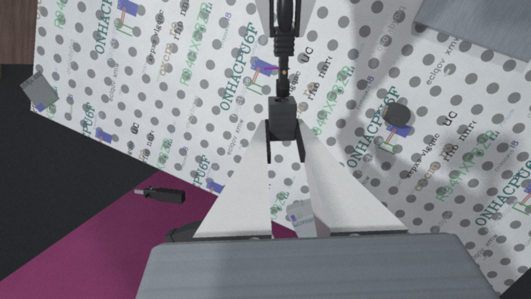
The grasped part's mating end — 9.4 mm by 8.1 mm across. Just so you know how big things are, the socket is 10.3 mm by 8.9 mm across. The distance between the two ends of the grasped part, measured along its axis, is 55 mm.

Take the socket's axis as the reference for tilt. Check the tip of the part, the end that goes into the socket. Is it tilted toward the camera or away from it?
Away from it
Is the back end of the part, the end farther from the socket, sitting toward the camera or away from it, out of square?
Toward the camera
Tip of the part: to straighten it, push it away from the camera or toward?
Toward
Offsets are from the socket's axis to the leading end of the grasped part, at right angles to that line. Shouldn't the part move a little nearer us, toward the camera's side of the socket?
Yes
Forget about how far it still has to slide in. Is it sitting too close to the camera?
No
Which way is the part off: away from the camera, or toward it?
away
